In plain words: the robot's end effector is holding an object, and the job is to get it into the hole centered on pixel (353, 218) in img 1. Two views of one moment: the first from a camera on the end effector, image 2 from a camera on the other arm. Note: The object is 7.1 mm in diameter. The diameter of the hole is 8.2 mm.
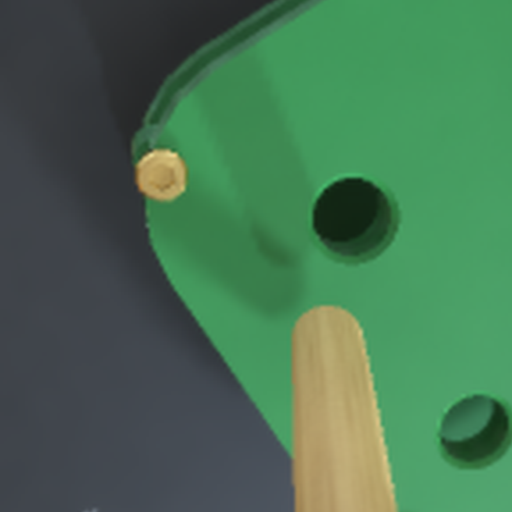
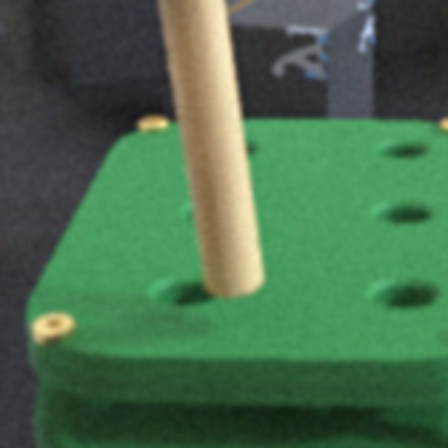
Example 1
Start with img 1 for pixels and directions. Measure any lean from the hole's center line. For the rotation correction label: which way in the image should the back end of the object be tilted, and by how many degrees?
Right, 8.7°

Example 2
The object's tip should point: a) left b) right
a

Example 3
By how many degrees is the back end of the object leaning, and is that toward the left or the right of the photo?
8.7°, toward the left.

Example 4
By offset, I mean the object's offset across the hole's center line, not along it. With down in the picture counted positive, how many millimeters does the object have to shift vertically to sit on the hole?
-11 mm

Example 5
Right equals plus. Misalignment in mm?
-3 mm
